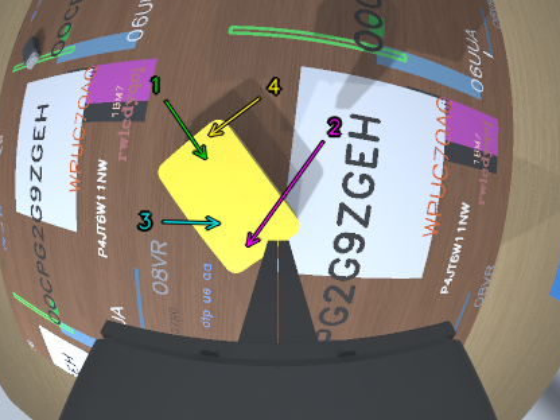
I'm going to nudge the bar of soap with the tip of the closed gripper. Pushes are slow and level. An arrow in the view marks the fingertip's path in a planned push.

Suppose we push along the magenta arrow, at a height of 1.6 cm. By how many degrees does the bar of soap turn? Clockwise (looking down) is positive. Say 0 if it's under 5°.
41
